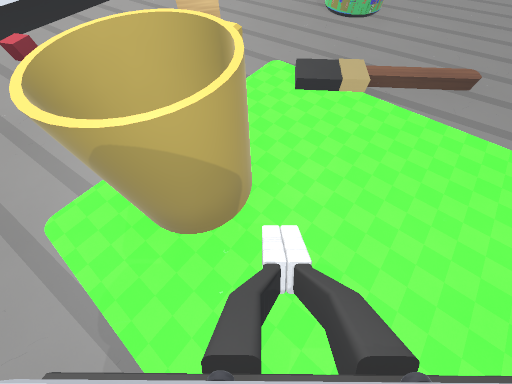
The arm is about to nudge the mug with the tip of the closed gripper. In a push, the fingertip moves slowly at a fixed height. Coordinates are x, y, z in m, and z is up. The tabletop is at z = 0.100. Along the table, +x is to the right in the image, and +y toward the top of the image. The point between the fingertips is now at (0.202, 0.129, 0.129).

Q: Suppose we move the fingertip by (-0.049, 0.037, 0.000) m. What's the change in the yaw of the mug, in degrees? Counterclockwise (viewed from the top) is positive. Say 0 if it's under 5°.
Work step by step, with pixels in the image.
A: The push goes from (279, 239) to (193, 178).
In the image, it goes mostly left.
The center of mass is at (187, 140). Projected to the push's height, it's at (191, 150).
The push's line passes below the center of mass.
Pushing left, below the center of mass, turns it clockwise.
Answer: -18

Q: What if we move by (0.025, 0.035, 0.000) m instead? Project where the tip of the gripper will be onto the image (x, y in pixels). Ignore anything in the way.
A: (319, 180)
